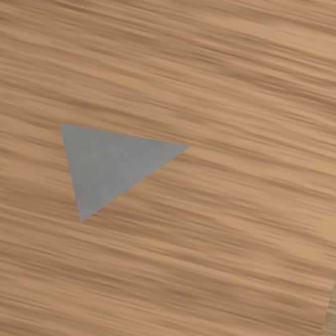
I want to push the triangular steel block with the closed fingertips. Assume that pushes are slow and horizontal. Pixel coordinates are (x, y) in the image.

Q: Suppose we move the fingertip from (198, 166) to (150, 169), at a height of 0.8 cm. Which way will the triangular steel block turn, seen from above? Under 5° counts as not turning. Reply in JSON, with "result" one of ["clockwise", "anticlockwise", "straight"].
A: {"result": "anticlockwise"}
